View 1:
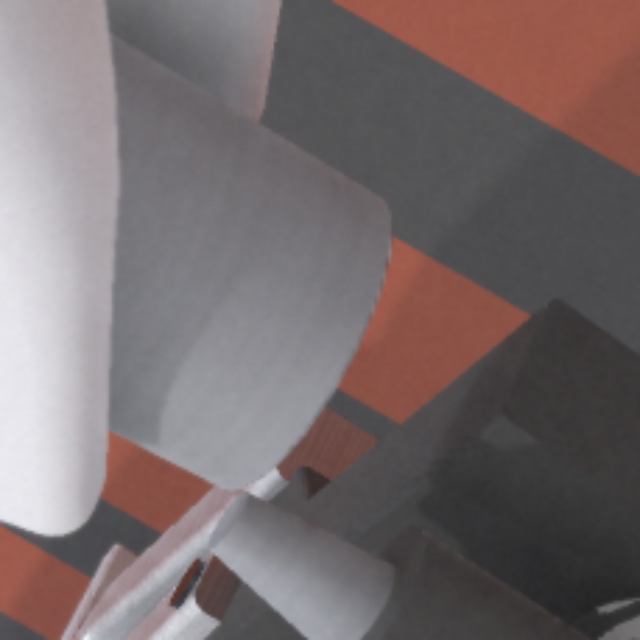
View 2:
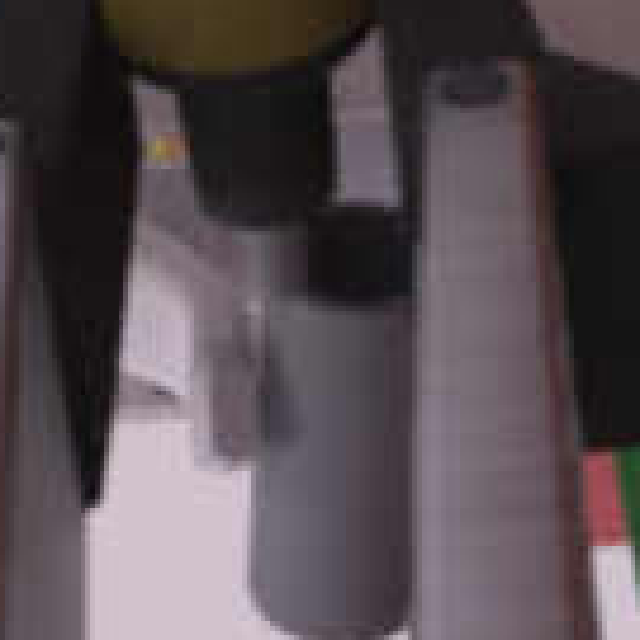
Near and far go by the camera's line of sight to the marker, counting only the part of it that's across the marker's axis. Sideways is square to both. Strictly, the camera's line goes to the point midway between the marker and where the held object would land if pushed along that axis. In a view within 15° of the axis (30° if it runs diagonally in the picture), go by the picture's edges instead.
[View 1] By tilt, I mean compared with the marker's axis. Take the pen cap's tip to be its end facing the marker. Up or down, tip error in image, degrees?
Up 7°

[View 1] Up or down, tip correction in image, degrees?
Down 7°

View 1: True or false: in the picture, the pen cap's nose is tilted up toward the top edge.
True

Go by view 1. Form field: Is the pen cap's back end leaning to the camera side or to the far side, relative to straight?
The back end leans 7° to the camera side.

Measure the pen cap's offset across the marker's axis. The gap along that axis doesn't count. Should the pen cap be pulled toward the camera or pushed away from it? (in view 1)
pushed

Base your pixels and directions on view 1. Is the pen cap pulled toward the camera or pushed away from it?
pulled

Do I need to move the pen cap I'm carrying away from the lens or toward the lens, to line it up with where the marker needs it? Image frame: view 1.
I need to move it away from the lens.

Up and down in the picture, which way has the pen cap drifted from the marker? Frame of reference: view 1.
Up

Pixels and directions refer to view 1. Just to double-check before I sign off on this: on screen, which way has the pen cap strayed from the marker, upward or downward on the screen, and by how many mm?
Upward, 9.3 mm
